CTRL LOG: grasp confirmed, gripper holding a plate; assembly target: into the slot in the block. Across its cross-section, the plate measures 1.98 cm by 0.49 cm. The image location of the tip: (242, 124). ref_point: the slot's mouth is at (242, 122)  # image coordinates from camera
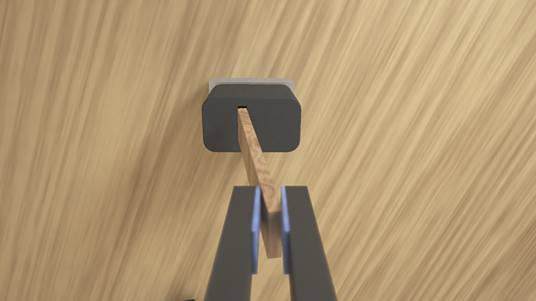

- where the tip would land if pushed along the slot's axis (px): (242, 121)
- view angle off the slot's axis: 15 degrees
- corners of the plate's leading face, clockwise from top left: (237, 108), (246, 108), (246, 139), (238, 140)
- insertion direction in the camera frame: [-0.04, -0.32, 0.95]
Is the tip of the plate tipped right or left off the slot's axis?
left
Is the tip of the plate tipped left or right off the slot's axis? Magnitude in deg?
left, 7 degrees
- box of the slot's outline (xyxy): [237, 106, 247, 139]
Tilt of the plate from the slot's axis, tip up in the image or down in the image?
up
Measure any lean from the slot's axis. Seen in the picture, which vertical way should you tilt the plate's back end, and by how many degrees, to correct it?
Up, 7°
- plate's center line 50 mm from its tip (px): (254, 165)
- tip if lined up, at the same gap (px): (242, 126)
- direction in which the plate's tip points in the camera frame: [-0.17, -0.43, 0.88]
